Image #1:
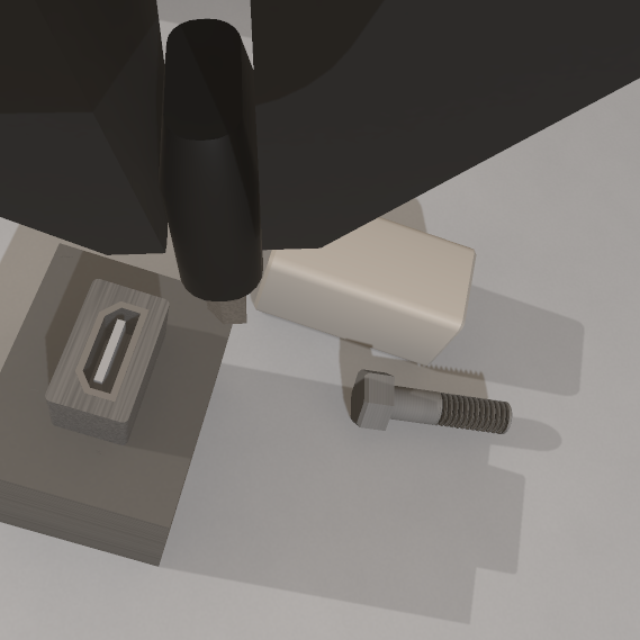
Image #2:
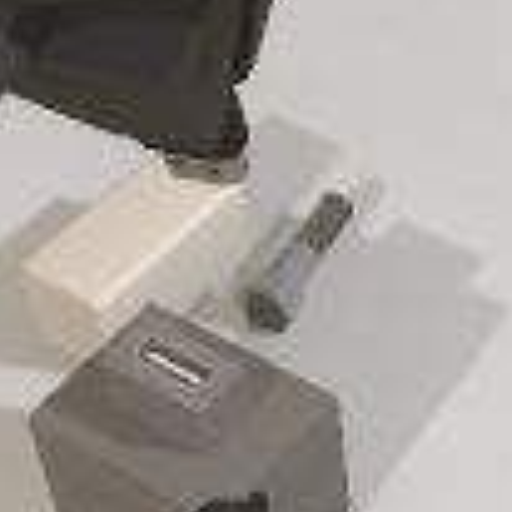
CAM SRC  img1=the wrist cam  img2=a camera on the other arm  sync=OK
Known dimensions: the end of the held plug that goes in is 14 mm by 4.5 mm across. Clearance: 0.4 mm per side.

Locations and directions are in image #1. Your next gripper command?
Tilt the held plug's upper end 11° right, pivoting on its tip. Turn it 16° clockwise, as seen from its upper end. Shift the held plug 14.6 mm left and 3.9 mm farther from the camera. Then guide it straight in.

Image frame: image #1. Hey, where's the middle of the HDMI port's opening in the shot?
(110, 347)

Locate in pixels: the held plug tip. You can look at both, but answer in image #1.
(227, 273)

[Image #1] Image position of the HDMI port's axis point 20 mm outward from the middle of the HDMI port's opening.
(108, 284)

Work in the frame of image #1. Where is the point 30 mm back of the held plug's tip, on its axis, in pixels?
(203, 79)

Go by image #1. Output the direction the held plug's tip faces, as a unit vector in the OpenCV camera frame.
[0.00, 0.45, 0.89]

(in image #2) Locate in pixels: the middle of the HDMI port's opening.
(173, 364)

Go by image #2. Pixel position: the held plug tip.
(206, 172)

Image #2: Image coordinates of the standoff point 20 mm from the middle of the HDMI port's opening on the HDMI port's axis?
(155, 281)

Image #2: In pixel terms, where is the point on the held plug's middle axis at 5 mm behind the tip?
(198, 152)

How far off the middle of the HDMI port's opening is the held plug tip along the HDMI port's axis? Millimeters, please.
32.8 mm

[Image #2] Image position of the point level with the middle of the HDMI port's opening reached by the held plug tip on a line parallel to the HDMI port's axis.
(230, 313)

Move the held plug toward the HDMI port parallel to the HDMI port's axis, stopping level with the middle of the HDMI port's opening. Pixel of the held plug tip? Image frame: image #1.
(200, 379)
